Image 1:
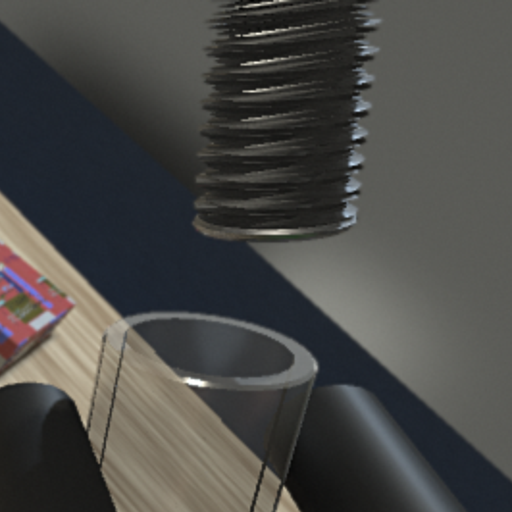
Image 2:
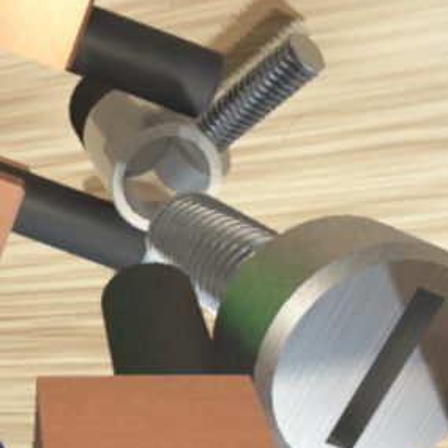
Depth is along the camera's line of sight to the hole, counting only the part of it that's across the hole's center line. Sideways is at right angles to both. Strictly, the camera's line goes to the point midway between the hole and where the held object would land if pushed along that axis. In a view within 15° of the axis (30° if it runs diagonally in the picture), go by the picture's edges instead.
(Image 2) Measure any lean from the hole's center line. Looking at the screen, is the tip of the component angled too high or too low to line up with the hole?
Too low
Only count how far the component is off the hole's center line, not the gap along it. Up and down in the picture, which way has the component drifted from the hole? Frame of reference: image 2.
Down
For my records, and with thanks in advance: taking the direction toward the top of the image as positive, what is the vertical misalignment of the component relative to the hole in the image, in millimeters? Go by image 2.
-6.0 mm
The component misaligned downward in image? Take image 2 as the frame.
Yes
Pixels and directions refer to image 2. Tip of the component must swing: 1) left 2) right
2
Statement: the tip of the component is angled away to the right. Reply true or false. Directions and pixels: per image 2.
false
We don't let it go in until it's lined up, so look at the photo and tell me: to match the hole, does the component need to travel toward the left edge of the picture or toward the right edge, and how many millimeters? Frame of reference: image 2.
Toward the left edge, 1.4 mm
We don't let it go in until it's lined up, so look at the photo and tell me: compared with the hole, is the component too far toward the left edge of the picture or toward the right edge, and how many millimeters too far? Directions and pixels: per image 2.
Toward the right edge, 1.4 mm
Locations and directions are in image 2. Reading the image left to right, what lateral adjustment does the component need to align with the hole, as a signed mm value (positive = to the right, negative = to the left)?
-1.4 mm
